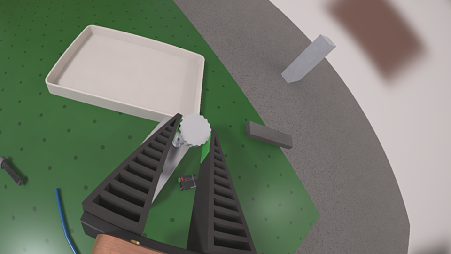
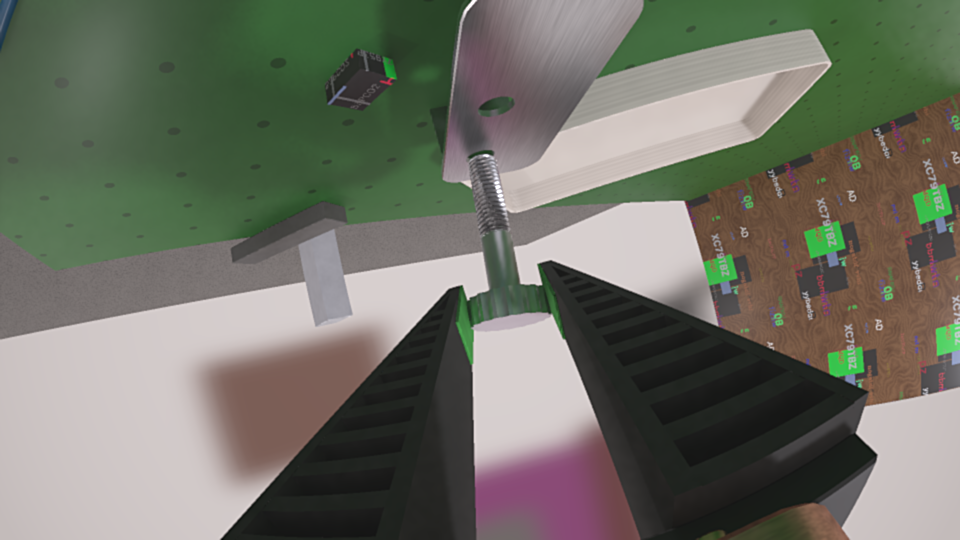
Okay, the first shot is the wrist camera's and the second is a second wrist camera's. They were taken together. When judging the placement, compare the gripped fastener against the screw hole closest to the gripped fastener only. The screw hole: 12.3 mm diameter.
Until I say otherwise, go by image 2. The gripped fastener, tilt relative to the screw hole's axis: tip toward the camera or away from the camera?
Away

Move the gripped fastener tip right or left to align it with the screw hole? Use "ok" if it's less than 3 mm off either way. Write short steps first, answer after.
Tip at [482, 162], screw hole at [480, 156]
Gap along the axis ≈ 2.5 mm
Pushed straight in, it lands at [480, 156]
Its miss has a component of 0.1 px right
Scale that way ≈ 2.44 px/mm
Offset = 0.1 / 2.44 = 0.0 mm
Answer: ok
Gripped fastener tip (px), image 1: [177, 142]
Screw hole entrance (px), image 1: [176, 143]
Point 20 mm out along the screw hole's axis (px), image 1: [180, 136]
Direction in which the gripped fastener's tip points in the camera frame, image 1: [-0.48, 0.25, 0.84]
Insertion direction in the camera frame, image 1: [-0.46, 0.47, 0.76]
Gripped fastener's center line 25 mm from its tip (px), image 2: [492, 216]
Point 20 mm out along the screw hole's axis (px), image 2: [493, 201]
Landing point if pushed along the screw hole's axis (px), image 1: [176, 143]
